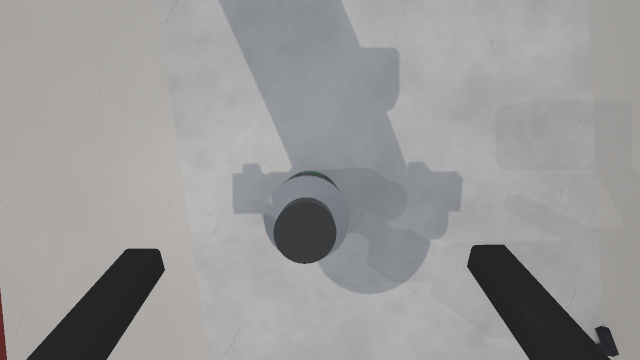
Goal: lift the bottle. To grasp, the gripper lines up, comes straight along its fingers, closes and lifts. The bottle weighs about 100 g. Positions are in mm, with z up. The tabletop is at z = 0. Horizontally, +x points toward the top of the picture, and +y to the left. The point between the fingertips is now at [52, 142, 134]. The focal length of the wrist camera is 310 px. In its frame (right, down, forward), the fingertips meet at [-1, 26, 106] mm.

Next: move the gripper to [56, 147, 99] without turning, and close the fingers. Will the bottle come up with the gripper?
Yes

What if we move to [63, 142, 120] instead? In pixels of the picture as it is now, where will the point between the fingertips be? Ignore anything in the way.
[316, 217]

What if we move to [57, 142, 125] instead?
[316, 235]

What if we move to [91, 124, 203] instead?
[477, 109]

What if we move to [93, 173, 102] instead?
[245, 141]

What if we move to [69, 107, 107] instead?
[398, 198]

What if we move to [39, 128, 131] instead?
[355, 290]

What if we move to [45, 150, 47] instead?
[303, 223]
